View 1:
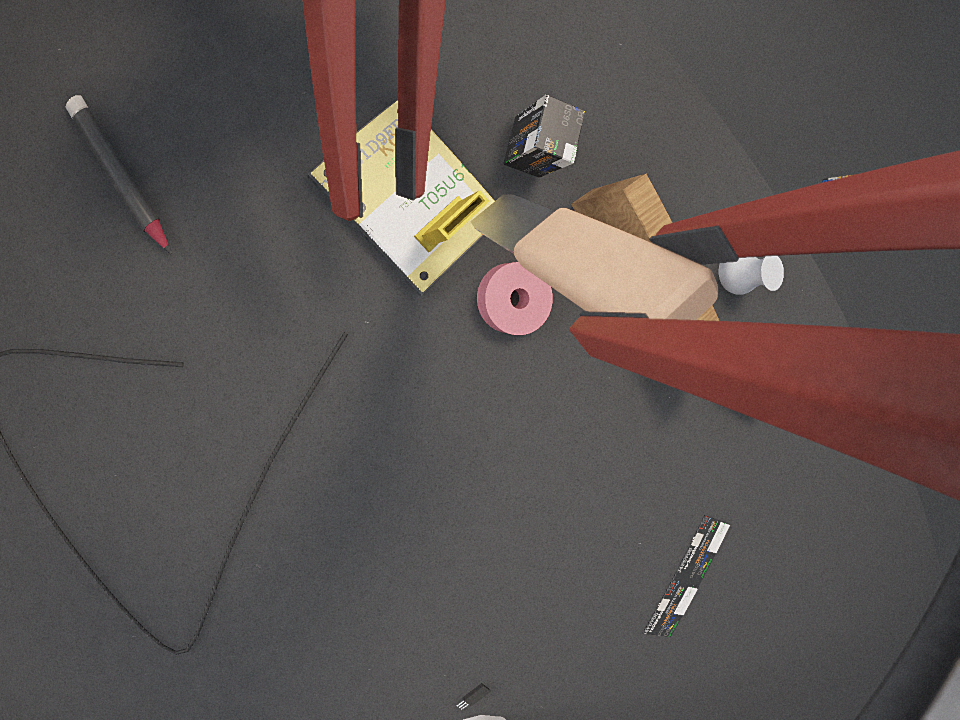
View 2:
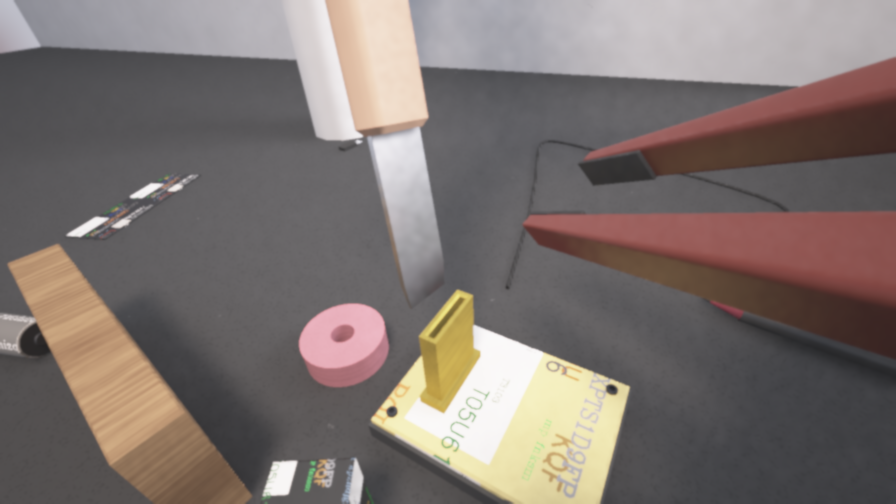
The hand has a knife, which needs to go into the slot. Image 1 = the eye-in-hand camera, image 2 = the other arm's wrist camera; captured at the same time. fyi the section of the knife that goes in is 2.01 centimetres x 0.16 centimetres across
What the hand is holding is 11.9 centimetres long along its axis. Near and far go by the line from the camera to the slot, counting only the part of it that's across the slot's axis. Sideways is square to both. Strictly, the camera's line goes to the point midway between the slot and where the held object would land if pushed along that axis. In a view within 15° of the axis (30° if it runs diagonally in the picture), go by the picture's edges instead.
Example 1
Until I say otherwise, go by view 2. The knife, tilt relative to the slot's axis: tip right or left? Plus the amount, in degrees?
5 deg right
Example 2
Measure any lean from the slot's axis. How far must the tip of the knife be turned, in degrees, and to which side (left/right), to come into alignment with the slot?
5 degrees, left
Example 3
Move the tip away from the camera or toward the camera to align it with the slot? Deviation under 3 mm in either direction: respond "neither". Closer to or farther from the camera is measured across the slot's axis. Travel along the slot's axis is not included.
neither
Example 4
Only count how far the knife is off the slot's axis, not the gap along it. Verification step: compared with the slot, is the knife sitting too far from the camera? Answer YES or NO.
NO
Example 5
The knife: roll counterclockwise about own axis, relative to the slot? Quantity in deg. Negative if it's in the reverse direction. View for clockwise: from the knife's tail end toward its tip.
-1
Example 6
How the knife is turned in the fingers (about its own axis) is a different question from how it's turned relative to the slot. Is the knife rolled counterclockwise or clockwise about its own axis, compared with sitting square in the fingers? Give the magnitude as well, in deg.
2 deg counterclockwise
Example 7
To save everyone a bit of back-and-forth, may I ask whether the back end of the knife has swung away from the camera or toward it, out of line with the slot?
Away
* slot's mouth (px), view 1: [464, 214]
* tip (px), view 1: [487, 208]
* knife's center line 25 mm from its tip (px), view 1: [512, 220]
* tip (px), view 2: [428, 295]
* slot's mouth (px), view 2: [447, 314]
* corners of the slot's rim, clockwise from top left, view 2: [459, 294], [465, 297], [433, 337], [427, 334]
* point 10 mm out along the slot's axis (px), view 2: [445, 293]
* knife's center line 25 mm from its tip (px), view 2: [412, 219]
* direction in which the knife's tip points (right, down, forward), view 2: [0.16, 0.93, 0.33]
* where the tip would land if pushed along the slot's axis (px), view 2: [430, 321]
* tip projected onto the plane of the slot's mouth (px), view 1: [477, 212]
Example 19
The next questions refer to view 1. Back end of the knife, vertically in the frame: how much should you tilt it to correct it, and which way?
17°, up
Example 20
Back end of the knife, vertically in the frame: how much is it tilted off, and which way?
17°, down
